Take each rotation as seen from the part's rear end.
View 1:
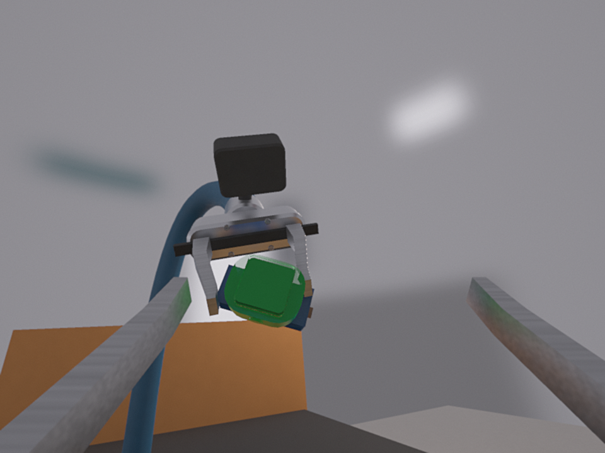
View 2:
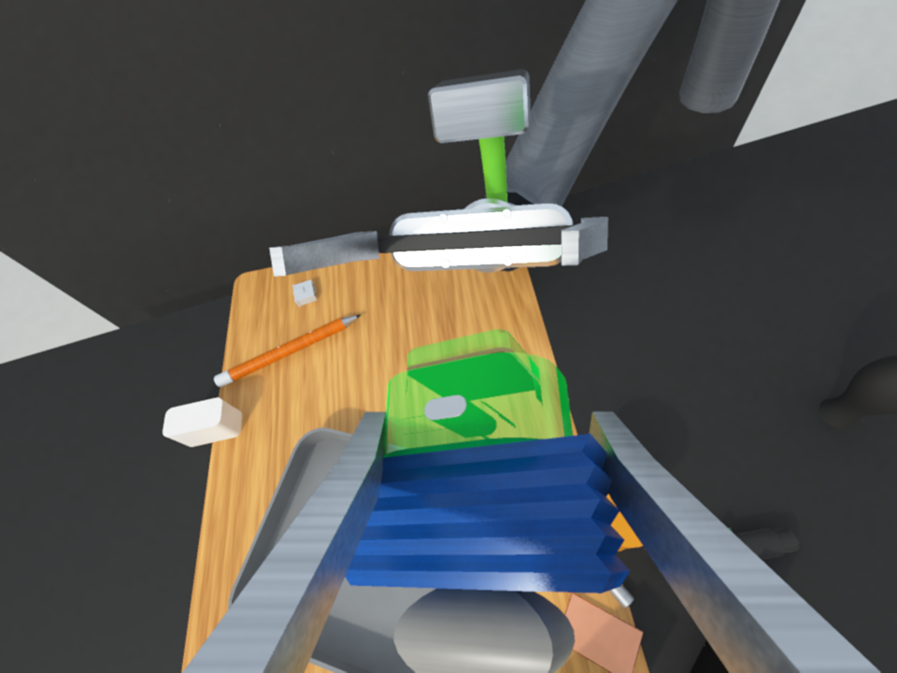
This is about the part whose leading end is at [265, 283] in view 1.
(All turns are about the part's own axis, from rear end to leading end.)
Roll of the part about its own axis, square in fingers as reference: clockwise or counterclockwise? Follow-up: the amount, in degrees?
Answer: 27° counterclockwise
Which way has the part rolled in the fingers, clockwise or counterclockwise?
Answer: Counterclockwise
